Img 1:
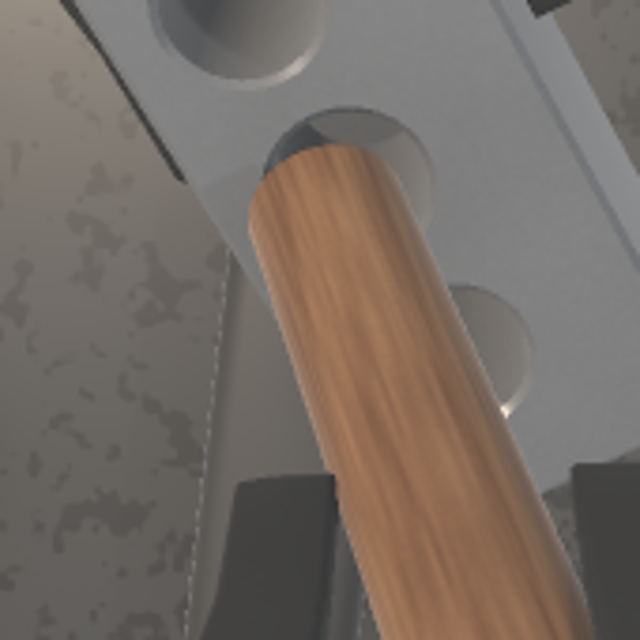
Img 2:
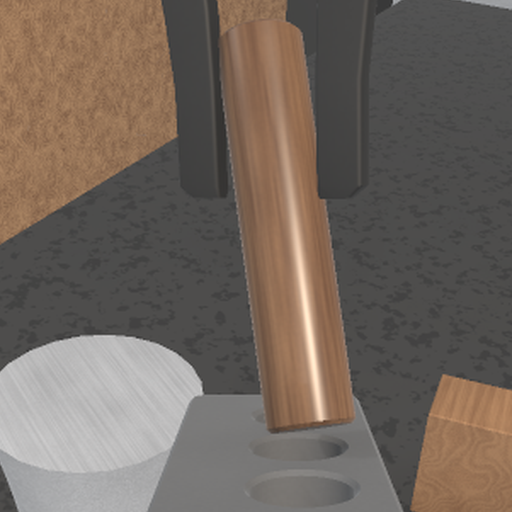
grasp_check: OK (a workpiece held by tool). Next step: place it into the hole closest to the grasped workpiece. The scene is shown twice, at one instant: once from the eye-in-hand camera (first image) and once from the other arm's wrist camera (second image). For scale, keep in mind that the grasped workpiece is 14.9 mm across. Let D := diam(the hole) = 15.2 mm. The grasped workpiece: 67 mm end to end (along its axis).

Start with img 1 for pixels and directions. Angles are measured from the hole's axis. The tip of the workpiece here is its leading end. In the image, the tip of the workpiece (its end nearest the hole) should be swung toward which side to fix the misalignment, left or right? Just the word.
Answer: right
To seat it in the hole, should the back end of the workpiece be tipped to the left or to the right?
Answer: left
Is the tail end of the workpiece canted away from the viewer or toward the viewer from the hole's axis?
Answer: Away
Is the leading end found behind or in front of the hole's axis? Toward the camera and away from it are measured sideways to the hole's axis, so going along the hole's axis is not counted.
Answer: Behind
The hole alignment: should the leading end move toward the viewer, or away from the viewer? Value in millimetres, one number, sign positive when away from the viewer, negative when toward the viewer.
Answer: -0.8
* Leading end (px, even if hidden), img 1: [325, 207]
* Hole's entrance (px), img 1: [350, 189]
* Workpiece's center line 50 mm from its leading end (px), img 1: [470, 584]
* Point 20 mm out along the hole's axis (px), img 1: [342, 278]
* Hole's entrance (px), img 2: [298, 446]
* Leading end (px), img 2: [311, 428]
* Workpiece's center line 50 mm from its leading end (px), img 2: [271, 134]
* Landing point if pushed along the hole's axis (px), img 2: [311, 447]
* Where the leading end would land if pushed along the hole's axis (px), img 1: [326, 194]
